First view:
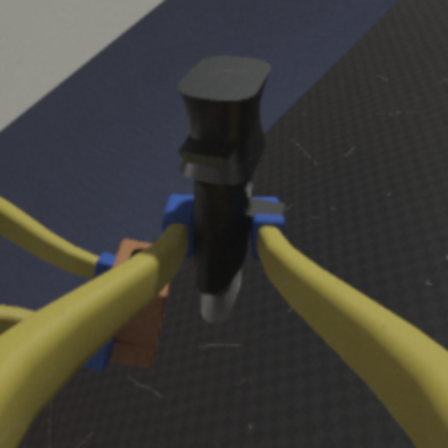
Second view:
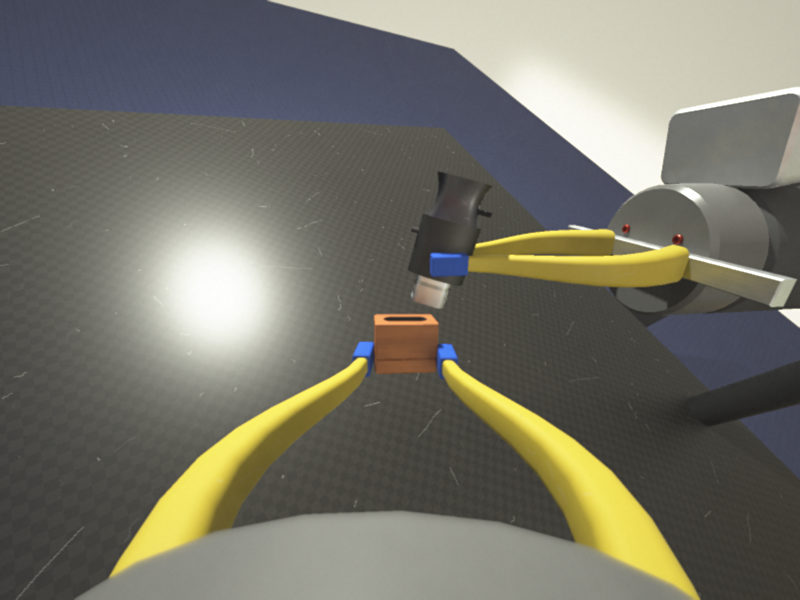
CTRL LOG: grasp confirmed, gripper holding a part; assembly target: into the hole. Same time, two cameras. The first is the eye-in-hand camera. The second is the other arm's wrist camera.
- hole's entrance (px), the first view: [143, 264]
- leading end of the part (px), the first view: [221, 299]
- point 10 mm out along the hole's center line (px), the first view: [148, 235]
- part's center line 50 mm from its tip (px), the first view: [224, 144]
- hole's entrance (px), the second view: [405, 318]
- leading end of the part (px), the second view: [426, 303]
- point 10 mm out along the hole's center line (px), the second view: [405, 298]
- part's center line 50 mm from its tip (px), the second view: [453, 215]
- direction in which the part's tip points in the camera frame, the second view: [-0.25, 0.91, 0.34]
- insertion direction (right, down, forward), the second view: [-0.02, 0.98, 0.21]
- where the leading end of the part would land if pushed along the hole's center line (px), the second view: [426, 307]
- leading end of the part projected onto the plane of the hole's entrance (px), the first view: [220, 307]
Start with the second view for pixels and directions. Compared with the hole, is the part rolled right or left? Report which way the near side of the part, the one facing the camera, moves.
left
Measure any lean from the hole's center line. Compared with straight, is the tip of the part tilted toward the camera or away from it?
The tip is tilted 8° away from the camera.
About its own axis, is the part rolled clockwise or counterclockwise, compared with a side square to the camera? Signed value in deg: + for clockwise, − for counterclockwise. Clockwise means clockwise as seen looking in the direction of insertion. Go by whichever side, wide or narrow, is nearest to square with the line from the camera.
0
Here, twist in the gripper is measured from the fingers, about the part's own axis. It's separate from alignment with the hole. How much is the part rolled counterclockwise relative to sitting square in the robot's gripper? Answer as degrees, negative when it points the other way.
-15
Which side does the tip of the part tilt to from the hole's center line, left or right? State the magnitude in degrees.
left, 14°
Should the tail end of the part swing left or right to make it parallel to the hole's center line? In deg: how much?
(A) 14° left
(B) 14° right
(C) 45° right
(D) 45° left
A
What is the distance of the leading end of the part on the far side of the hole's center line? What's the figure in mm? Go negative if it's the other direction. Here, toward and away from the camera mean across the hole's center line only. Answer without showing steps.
27
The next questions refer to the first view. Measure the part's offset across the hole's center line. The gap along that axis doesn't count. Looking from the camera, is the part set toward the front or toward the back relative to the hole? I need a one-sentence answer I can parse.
It is set toward the front.
